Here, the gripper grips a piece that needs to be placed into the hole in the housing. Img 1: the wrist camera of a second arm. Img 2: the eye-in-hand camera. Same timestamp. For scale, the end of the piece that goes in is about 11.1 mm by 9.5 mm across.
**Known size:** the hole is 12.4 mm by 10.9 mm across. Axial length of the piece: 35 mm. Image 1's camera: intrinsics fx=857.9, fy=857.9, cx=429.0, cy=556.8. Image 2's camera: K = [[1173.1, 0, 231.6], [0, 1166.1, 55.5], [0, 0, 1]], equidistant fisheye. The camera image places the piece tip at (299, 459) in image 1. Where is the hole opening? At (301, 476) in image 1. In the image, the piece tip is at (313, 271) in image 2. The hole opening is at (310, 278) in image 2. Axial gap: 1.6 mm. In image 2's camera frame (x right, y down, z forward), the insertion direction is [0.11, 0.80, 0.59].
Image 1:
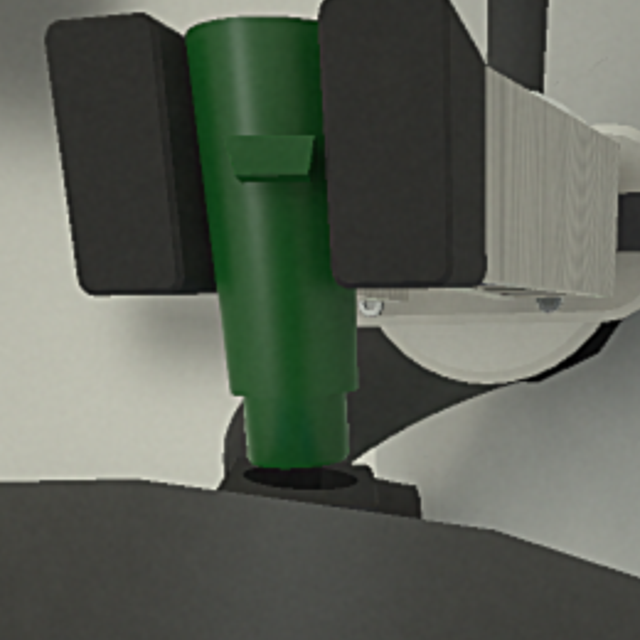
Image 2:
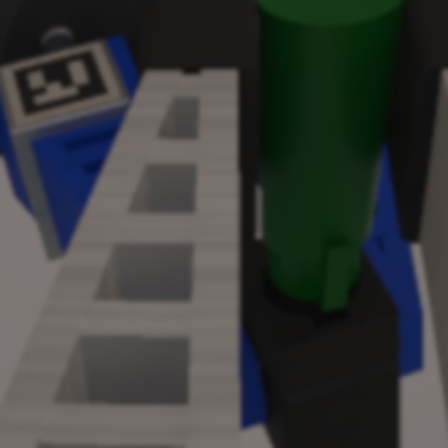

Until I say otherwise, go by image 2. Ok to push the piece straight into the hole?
Not yet. Swing the piece's back end 6° left, pivoting on its leading end. Then guide it straight in.

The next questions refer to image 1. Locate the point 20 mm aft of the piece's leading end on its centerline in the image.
(283, 235)

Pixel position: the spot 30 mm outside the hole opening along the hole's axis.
(315, 131)

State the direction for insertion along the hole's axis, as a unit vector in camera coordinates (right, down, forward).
[-0.08, 0.95, 0.29]

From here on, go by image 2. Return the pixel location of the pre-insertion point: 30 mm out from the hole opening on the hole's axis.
(290, 58)

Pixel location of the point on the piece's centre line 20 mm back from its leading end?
(322, 125)

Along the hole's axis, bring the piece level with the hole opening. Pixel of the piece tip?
(314, 281)

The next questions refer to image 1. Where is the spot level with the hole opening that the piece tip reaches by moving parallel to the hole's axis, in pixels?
(298, 475)

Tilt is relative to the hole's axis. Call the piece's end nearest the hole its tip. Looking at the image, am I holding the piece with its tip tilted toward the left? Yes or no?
No

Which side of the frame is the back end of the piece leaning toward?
Left
